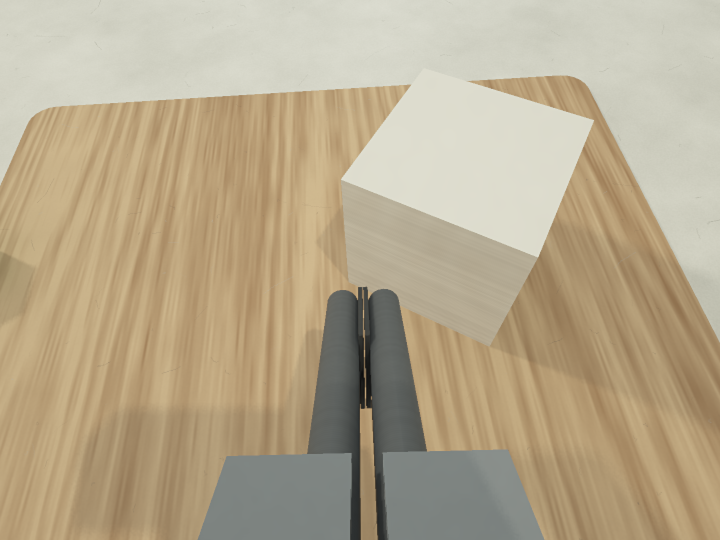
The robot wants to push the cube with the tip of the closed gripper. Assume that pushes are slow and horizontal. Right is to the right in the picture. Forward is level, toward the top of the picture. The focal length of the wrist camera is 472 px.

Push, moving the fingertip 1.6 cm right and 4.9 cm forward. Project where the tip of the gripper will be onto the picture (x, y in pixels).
(410, 189)

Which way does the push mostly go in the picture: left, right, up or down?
up

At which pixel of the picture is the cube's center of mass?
(457, 210)

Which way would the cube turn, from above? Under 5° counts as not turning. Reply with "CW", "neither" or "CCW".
CW
